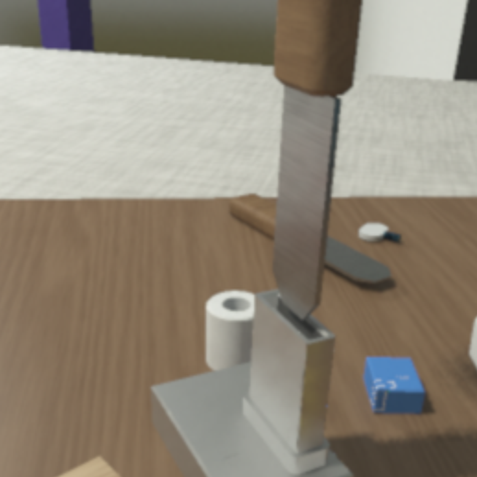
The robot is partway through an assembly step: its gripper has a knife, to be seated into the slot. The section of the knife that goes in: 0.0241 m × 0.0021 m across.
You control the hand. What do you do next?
It's lined up and straight, so guide it straight in.

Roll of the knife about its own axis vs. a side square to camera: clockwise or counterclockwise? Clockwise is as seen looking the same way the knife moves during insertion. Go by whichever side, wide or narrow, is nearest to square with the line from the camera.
counterclockwise
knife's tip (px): (293, 310)
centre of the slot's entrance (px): (293, 314)
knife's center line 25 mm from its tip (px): (299, 232)
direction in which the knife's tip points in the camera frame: [-0.04, 0.88, 0.48]
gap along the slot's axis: 1.3 mm
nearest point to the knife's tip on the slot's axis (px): (293, 310)
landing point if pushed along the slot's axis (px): (293, 314)
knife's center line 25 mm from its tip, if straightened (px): (299, 232)
